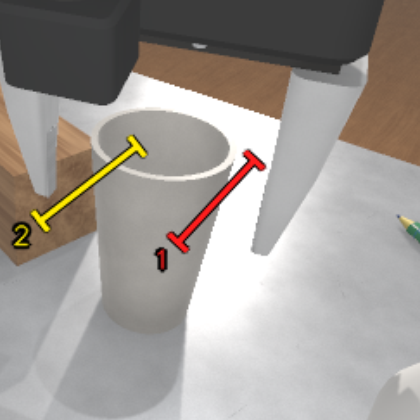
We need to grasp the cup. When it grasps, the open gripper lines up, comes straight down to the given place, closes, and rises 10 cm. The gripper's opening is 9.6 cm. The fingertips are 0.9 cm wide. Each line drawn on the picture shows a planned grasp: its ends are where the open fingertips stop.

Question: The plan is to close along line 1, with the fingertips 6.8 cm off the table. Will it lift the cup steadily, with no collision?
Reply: No.
